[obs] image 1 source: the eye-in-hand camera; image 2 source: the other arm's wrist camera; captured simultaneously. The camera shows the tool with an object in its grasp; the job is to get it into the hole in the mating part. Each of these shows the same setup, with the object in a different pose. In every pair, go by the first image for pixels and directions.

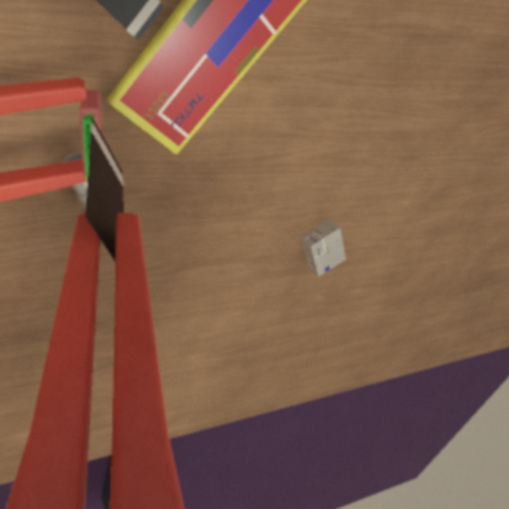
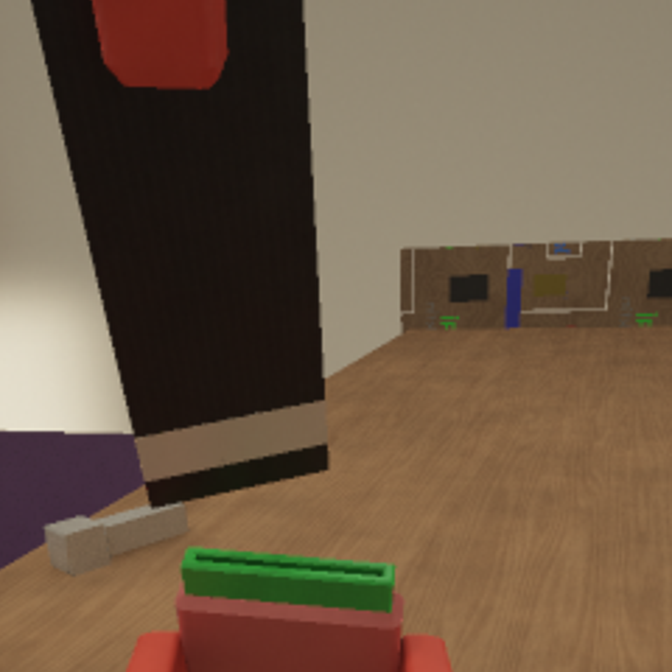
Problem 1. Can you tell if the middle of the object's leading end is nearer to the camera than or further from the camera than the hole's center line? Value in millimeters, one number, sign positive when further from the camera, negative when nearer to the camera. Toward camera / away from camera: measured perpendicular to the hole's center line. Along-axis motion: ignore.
-7.7
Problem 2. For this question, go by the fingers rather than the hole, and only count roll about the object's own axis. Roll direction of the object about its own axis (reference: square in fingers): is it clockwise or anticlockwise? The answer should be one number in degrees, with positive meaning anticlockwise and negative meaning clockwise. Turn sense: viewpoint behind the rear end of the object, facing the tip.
25
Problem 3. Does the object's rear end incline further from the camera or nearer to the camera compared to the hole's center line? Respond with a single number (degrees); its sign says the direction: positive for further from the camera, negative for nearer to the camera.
-3
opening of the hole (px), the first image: x=89, y=153
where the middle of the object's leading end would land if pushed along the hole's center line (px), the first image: x=108, y=137
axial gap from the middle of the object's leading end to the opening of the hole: 5.9 mm

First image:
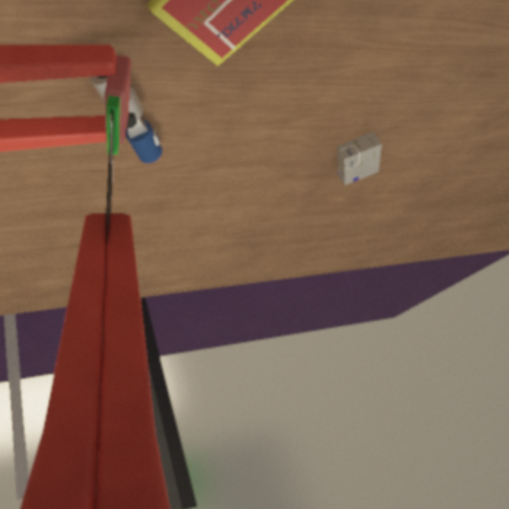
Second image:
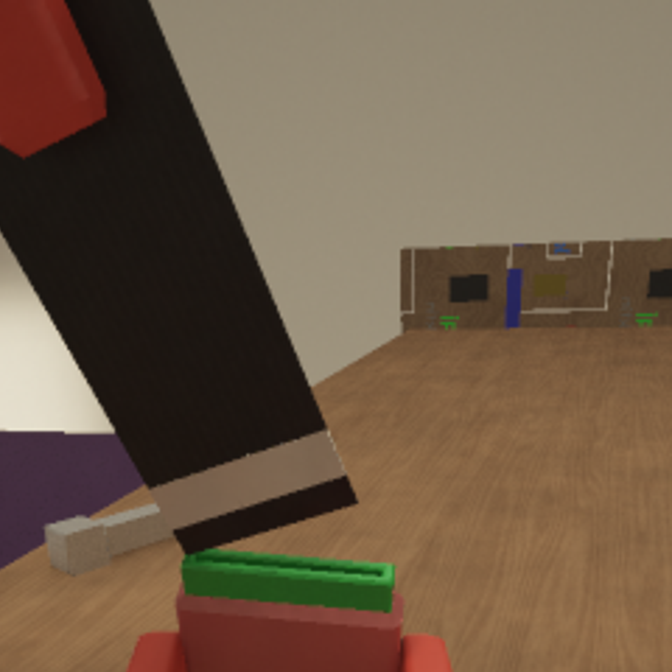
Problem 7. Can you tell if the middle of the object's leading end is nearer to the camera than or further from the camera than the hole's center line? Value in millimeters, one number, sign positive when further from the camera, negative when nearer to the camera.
-2.3
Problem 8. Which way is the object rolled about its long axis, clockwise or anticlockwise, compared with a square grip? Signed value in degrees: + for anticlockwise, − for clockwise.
0
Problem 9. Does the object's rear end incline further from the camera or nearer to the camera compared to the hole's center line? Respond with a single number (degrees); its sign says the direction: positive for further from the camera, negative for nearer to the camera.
-24
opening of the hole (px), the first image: x=112, y=133
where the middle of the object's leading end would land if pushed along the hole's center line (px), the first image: x=113, y=129
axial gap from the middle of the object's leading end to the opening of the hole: 4.7 mm

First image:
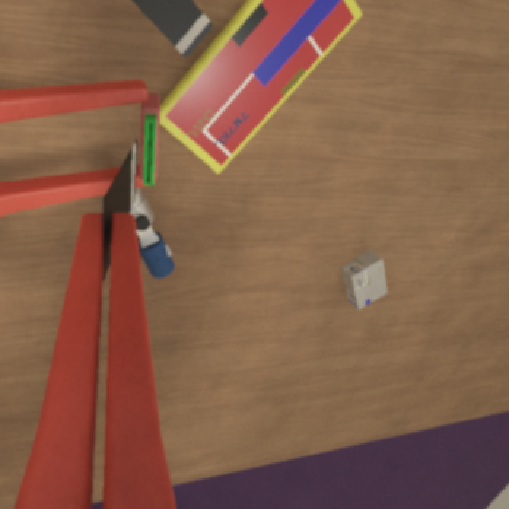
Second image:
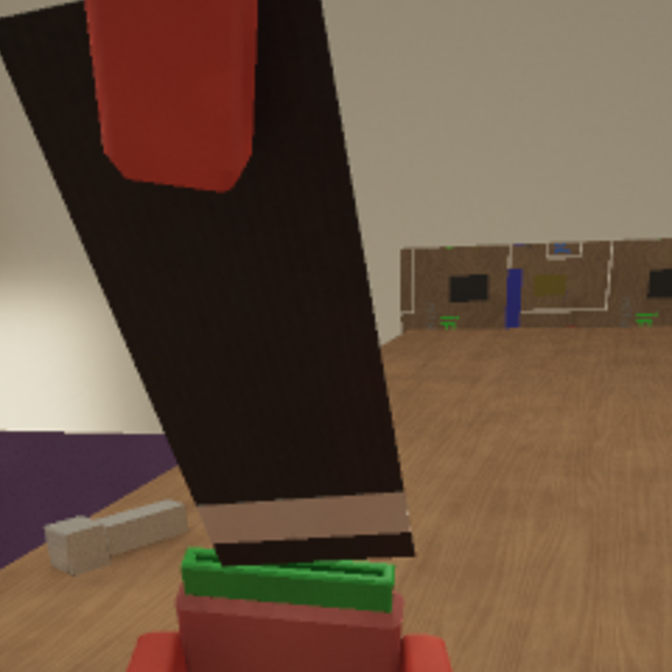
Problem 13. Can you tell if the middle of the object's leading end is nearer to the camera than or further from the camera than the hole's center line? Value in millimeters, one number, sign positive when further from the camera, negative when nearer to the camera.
4.4
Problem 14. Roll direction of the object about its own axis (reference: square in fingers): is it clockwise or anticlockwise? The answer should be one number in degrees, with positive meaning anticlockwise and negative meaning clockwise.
-1
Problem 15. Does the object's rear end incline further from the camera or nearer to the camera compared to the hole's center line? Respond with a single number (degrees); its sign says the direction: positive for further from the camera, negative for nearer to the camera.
-11
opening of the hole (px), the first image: x=149, y=154
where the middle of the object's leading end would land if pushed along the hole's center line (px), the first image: x=135, y=164
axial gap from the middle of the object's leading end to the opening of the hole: 5.2 mm
